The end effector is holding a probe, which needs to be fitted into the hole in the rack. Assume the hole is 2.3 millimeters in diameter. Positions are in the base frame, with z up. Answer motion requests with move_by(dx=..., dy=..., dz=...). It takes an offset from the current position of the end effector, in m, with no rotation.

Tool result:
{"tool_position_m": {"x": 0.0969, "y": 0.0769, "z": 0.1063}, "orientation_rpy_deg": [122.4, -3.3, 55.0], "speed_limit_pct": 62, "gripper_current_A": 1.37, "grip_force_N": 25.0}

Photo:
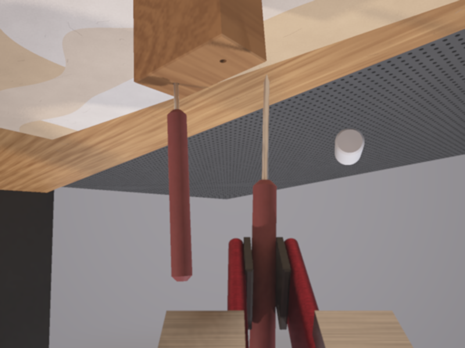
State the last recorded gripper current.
1.37 A
